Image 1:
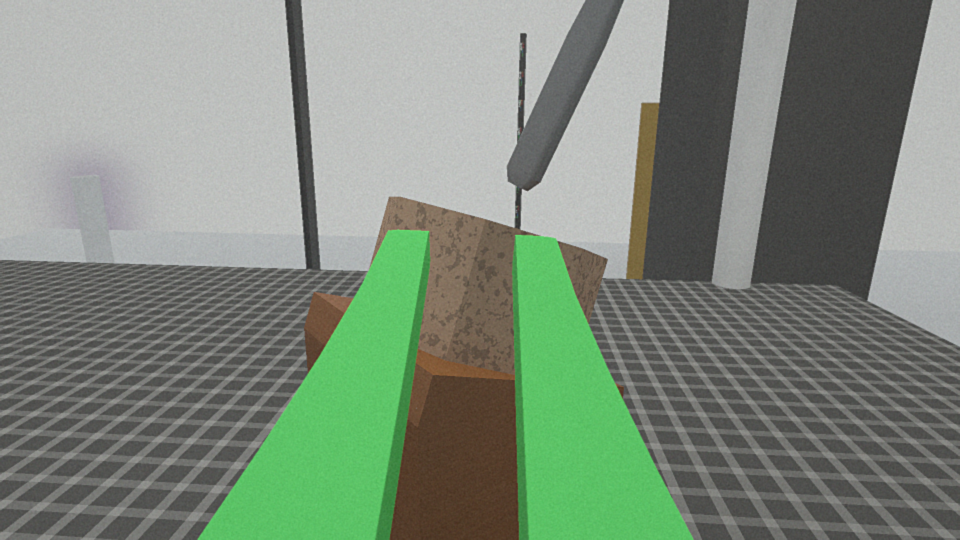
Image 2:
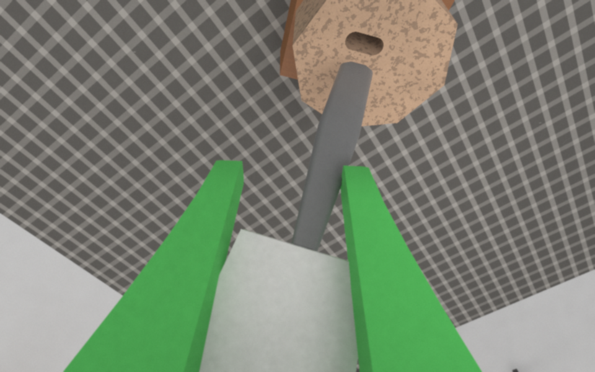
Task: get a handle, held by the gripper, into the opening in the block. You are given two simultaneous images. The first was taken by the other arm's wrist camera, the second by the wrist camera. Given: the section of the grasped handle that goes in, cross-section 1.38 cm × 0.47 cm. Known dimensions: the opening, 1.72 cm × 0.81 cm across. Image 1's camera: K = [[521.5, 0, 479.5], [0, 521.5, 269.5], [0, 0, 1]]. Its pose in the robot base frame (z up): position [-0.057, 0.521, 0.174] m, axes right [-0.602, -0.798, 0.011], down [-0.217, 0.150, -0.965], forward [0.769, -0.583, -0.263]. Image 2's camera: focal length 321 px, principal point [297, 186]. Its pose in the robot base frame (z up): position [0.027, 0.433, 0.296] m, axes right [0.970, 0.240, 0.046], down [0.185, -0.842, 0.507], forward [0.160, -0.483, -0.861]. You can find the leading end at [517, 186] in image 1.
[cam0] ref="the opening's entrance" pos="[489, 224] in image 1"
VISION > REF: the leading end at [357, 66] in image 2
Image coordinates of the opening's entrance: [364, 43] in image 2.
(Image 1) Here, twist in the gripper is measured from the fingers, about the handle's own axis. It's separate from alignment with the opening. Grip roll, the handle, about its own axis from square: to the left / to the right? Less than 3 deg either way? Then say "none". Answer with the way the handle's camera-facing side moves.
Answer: Left
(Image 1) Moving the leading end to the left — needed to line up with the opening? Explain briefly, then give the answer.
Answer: Leading end at [517, 186], opening at [489, 224]
Gap along the axis ≈ 13.3 mm
Pushed straight in, it lands at [505, 228]
Its miss has a component of 16.0 px to the right
Scale that way ≈ 3.29 px/mm
Offset = 16.0 / 3.29 = 4.9 mm
So: Yes
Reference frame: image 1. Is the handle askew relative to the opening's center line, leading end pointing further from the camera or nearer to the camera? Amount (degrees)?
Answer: 10 deg further
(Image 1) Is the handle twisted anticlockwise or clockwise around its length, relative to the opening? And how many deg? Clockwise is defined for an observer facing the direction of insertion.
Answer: 7 deg anticlockwise
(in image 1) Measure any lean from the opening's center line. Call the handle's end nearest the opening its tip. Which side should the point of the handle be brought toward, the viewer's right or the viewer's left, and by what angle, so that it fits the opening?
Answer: The viewer's right, 9°
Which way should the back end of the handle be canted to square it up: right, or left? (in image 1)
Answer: It should be canted left.
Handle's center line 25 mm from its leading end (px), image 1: [554, 108]
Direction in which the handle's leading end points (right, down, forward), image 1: [-0.41, 0.88, 0.22]
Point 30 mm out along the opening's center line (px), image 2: [372, 81]
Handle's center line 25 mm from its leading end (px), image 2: [348, 97]
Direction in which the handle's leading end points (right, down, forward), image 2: [0.26, -0.71, 0.66]
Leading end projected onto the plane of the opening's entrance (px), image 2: [354, 50]
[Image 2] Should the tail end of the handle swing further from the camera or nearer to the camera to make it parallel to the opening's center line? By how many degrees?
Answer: 6 deg further
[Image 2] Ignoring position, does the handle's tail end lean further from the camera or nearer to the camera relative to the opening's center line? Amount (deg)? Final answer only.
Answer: 6 deg nearer
